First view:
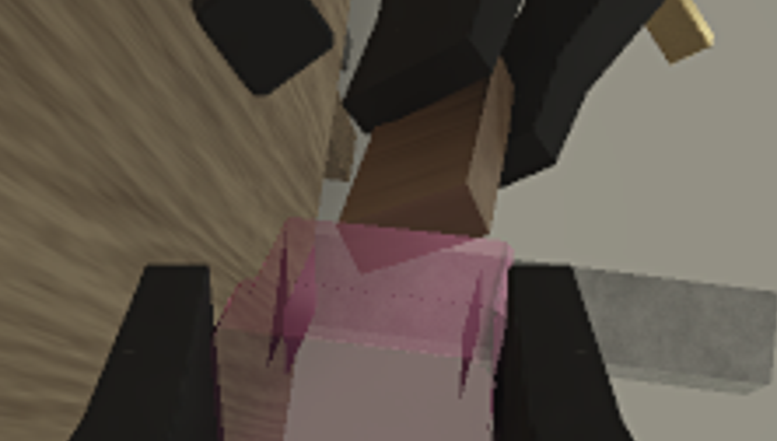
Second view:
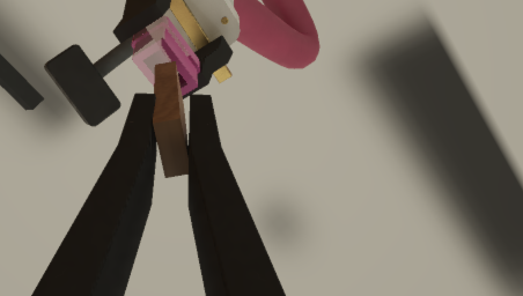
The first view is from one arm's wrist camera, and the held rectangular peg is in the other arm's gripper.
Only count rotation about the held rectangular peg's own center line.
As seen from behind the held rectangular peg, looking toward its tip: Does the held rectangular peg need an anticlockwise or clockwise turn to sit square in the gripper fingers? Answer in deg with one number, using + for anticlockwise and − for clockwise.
-11
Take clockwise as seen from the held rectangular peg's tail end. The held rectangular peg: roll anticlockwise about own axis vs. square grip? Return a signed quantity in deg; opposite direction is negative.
11
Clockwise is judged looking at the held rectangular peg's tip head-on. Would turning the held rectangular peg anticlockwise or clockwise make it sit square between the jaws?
Anticlockwise
